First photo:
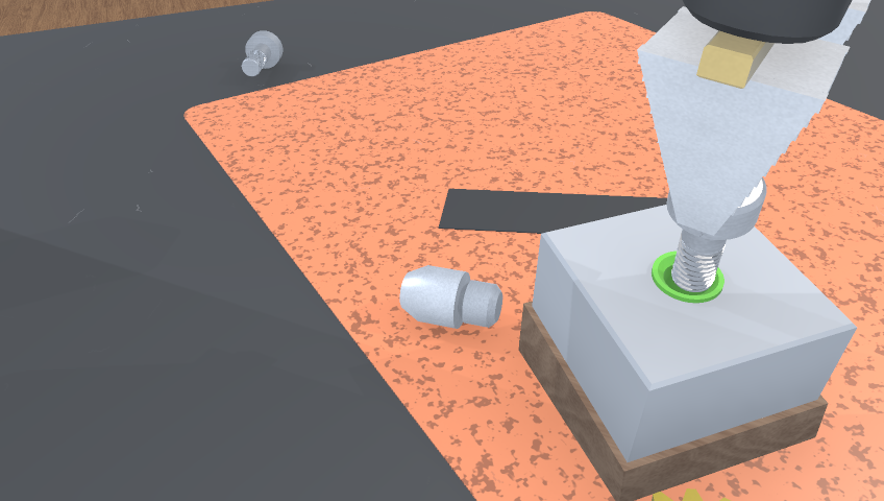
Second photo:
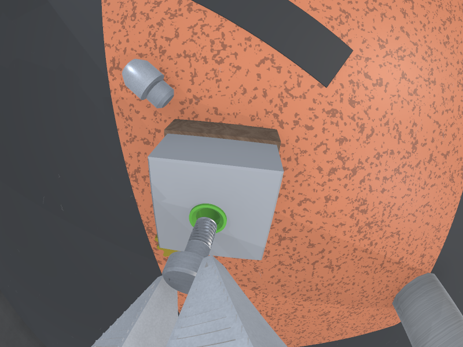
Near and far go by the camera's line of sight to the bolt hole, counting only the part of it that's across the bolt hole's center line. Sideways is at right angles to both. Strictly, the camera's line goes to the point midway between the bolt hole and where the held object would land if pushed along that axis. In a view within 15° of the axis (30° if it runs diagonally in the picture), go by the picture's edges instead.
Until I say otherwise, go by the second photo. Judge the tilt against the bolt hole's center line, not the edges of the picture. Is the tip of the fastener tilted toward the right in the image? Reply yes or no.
yes
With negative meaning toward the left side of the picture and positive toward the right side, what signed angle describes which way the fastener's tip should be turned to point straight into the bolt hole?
-5°
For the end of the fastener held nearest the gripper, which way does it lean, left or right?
left
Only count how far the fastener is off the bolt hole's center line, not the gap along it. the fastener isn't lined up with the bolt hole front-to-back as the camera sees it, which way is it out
back, away from the camera
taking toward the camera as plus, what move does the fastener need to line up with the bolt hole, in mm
+2.2 mm
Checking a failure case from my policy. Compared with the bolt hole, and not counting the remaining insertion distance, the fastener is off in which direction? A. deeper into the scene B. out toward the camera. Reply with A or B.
A
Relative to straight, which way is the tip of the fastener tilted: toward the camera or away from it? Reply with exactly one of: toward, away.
toward
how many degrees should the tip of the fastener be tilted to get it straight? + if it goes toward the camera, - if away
-5°
